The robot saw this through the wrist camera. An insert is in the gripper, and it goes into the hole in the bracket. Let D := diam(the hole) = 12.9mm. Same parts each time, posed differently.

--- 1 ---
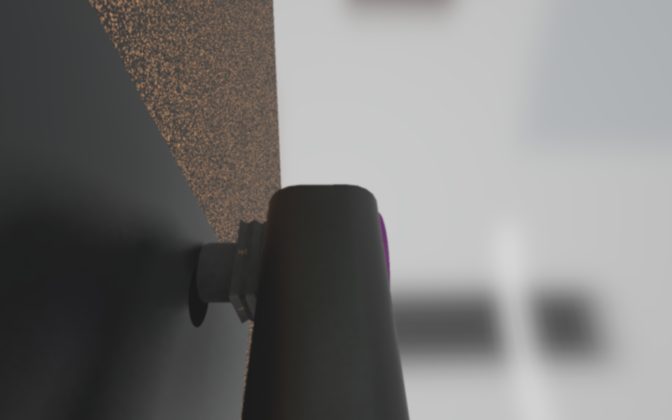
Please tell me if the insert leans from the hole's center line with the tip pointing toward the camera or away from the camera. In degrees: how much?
toward, 1 degree
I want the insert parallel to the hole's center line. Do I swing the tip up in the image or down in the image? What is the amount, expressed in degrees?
0 degrees
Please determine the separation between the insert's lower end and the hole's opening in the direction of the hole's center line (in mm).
0 mm

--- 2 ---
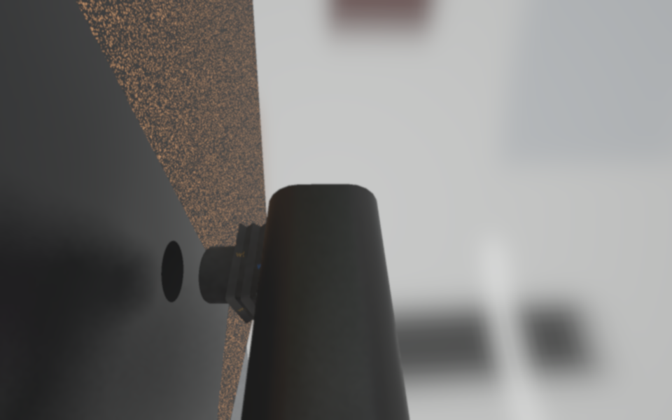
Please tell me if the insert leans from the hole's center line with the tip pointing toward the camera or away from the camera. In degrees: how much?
away, 8 degrees
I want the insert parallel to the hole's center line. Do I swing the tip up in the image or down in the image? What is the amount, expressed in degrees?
down, 1 degree
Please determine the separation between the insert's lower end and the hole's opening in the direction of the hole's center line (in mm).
7 mm

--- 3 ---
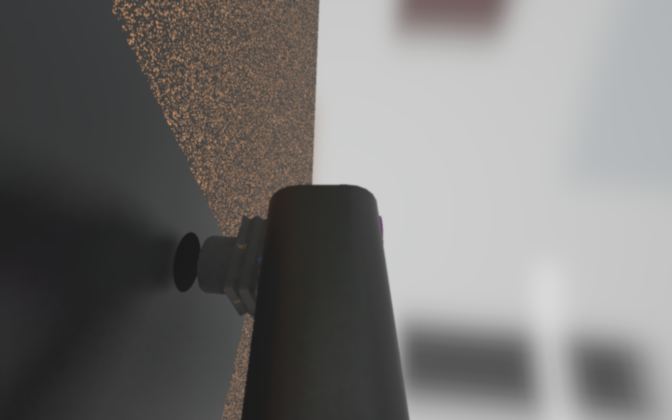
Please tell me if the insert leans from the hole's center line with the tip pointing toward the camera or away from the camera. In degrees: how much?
0 degrees
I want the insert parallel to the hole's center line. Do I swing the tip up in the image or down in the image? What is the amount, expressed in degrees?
up, 1 degree
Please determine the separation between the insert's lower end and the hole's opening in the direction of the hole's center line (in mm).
4 mm

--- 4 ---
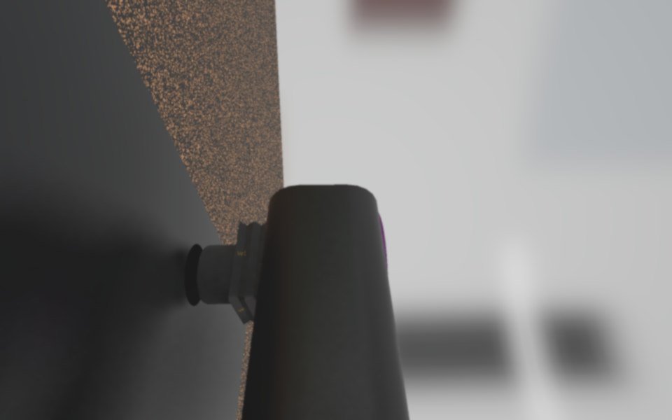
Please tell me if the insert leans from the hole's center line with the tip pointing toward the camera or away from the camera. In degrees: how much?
0 degrees
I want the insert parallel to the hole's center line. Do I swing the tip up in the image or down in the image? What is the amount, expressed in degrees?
0 degrees
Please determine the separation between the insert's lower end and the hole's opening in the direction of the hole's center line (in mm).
2 mm

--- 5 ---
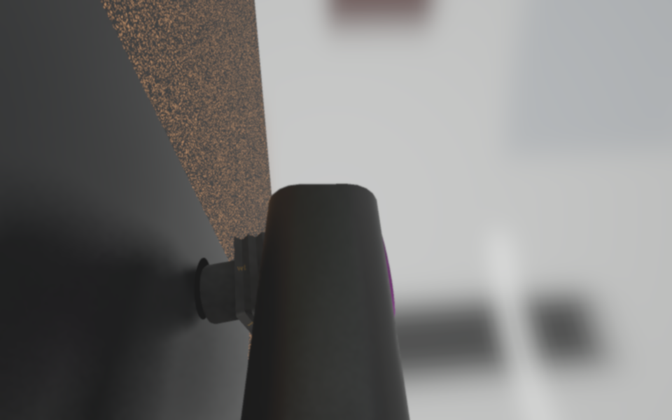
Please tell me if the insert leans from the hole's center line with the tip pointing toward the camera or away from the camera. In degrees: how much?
away, 2 degrees
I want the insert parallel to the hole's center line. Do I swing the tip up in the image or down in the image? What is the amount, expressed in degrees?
up, 7 degrees
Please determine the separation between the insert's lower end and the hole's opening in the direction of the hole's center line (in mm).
1 mm

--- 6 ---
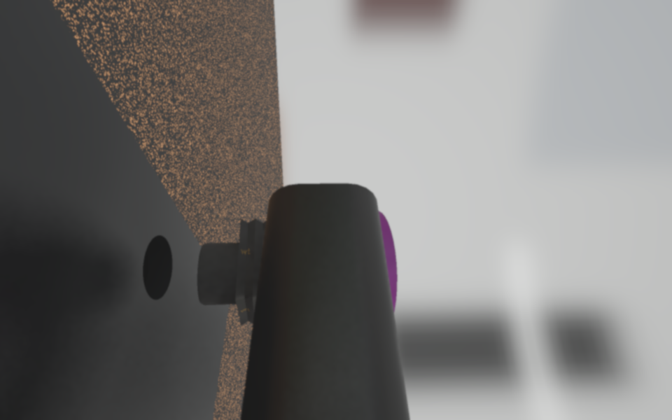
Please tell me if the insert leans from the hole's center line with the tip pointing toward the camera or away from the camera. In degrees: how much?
toward, 9 degrees
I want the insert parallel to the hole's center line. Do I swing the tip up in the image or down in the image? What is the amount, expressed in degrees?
0 degrees
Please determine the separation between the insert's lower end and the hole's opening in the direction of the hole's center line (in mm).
9 mm
